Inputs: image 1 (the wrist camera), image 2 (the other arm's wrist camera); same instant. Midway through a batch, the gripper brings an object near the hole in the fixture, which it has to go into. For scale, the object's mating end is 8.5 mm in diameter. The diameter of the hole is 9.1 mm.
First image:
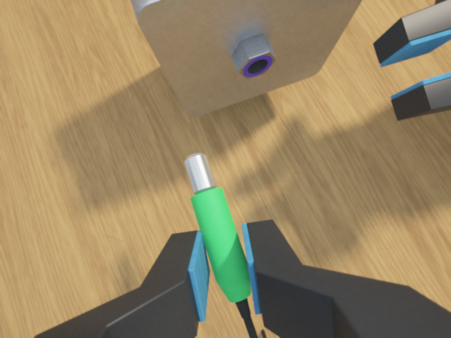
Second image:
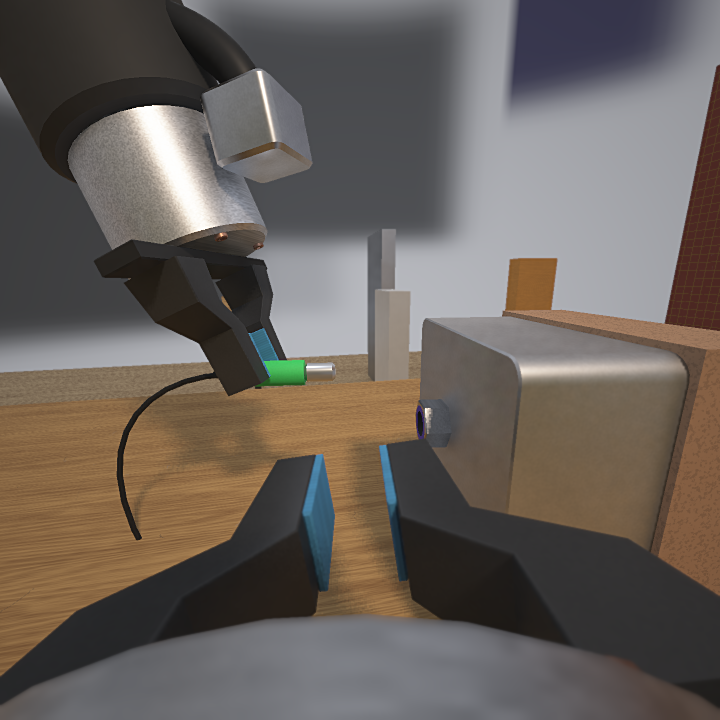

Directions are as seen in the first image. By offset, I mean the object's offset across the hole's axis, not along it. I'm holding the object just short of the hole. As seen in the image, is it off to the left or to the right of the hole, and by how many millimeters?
To the left, 35 mm
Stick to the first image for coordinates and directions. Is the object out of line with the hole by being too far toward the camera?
Yes
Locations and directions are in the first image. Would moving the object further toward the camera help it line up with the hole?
No
